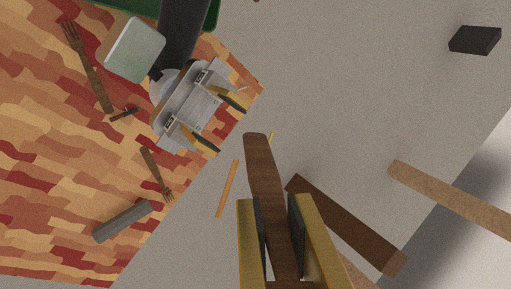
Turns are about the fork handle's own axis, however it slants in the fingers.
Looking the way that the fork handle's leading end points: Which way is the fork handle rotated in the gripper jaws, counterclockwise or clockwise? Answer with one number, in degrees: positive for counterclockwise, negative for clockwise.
-9
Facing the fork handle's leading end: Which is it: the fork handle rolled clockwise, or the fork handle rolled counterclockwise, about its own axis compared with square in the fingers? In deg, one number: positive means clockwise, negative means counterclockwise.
-9
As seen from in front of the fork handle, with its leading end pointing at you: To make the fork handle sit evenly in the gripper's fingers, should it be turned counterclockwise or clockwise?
clockwise
